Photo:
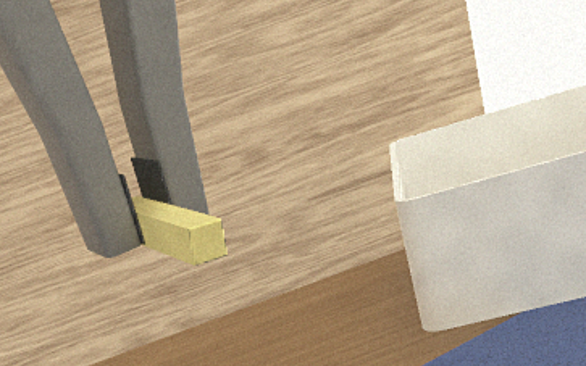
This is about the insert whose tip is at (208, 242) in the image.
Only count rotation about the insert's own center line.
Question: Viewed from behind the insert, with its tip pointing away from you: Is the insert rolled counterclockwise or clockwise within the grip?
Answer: Counterclockwise
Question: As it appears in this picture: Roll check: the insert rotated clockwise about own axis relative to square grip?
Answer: Yes
